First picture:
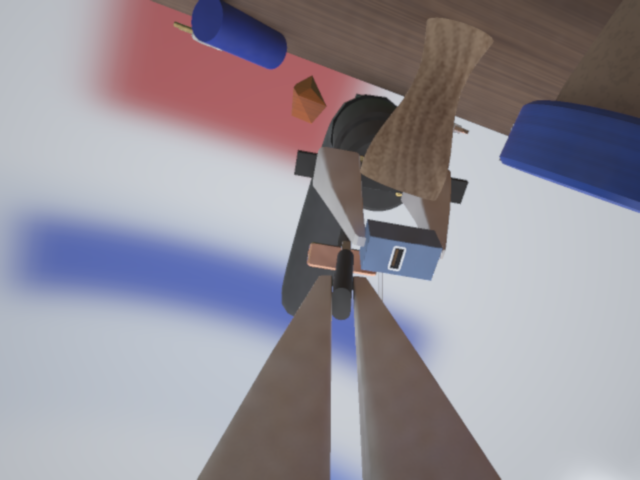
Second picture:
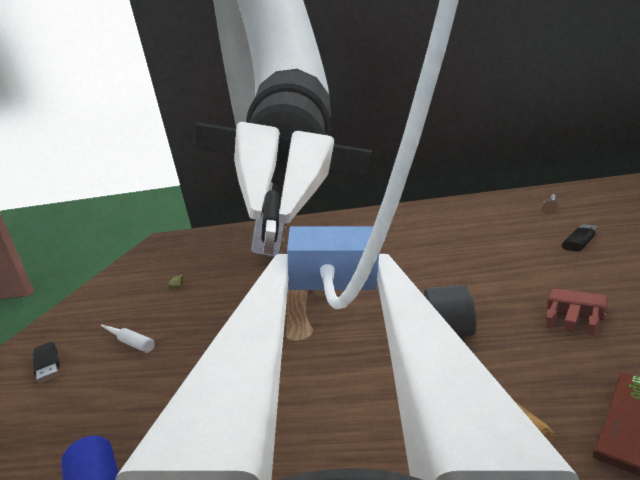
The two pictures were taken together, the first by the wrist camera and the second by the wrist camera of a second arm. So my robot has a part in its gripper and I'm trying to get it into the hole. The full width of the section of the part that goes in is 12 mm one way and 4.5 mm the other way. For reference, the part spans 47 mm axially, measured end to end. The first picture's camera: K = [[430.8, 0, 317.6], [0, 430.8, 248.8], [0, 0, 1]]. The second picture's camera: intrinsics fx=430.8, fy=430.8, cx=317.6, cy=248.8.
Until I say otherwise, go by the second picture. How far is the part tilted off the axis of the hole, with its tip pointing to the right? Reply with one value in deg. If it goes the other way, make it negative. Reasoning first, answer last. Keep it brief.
Tip at [269, 243]
30 mm back along its center line: [270, 215]
If it were straight, that would be at [275, 213]
The difference has a component of 4.1 px to the left
At about 1.93 px/mm, that's 4.1 / 1.93 = 2.1 mm
Its back end leans asin(2.1 / 30) = 4° that way, so its tip points to the right
Answer: 4
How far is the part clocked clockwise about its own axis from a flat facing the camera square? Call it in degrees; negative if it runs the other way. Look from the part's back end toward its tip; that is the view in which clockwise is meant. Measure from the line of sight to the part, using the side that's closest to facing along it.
-4
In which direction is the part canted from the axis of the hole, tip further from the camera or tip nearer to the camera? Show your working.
Tip at [269, 243]
30 mm back along its center line: [270, 215]
If it were straight, that would be at [275, 213]
The difference has a component of 2.6 px further from the camera
At about 1.71 px/mm, that's 2.6 / 1.71 = 1.5 mm
Its back end leans asin(1.5 / 30) = 3° that way, so its tip points nearer to the camera
Answer: Nearer
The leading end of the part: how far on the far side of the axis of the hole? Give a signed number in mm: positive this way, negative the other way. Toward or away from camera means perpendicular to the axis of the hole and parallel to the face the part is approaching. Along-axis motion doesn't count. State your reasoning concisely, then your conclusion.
Tip at [269, 243], hole at [326, 245]
Gap along the axis ≈ 3.4 mm
Pushed straight in, it lands at [268, 246]
Its miss has a component of 6.1 px further from the camera
Scale that way ≈ 1.88 px/mm
Offset = 6.1 / 1.88 = 3.2 mm
Answer: 3.2
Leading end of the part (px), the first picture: [346, 252]
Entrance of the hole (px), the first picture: [396, 258]
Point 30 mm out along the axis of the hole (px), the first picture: [405, 292]
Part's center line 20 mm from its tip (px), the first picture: [344, 271]
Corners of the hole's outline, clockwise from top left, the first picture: [395, 247], [404, 249], [398, 269], [389, 268]
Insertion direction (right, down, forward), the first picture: [0.04, -0.49, 0.87]
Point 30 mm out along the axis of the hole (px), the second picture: [325, 215]
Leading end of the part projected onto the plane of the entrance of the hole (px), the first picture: [346, 248]
